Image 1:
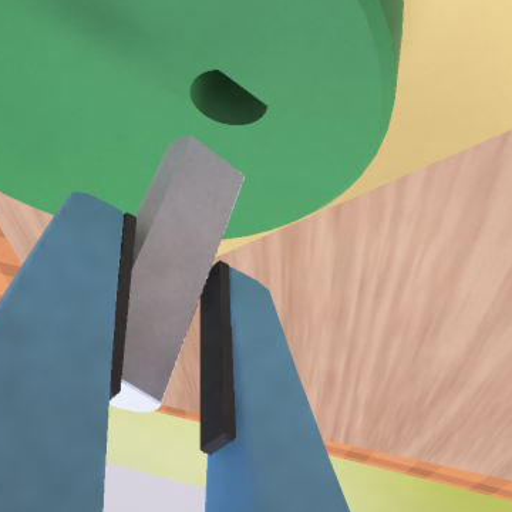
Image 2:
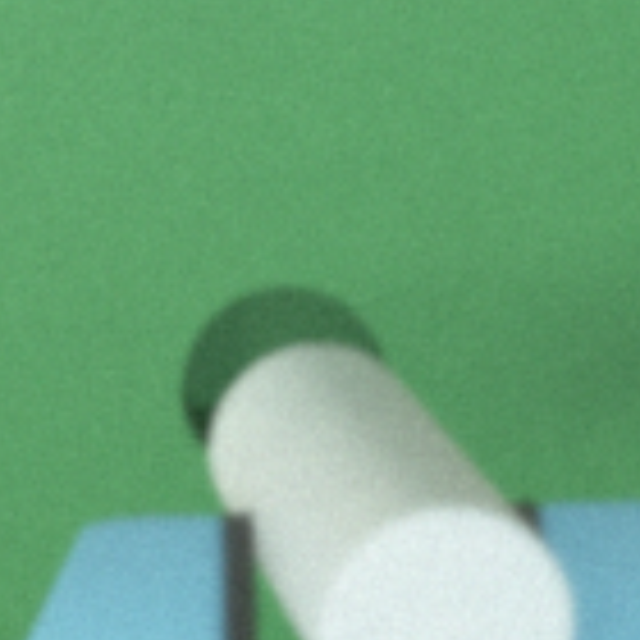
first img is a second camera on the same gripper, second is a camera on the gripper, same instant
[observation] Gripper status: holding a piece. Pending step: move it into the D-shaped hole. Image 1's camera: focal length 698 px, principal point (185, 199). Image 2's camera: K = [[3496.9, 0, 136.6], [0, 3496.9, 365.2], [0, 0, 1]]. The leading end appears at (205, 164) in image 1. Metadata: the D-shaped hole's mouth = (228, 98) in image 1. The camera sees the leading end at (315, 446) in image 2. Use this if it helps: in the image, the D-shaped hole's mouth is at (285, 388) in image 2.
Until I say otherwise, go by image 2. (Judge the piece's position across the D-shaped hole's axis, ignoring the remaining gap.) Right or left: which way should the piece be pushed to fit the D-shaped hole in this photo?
It should be pushed to the left.
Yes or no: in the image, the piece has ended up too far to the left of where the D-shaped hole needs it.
No
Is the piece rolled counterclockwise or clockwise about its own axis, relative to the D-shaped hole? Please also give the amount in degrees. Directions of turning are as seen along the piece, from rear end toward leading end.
counterclockwise, 2.1 deg
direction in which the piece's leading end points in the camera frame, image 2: [-0.13, -0.22, 0.97]
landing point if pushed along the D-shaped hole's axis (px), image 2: (298, 391)
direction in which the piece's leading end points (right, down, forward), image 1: [0.32, -0.75, 0.57]
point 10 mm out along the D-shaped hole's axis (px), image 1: (212, 154)
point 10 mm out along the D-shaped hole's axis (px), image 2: (298, 433)
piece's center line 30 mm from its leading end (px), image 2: (440, 621)
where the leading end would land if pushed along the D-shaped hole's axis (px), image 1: (225, 95)
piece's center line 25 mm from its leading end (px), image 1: (135, 331)
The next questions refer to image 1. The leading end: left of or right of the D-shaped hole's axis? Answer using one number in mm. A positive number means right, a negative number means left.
-0.5
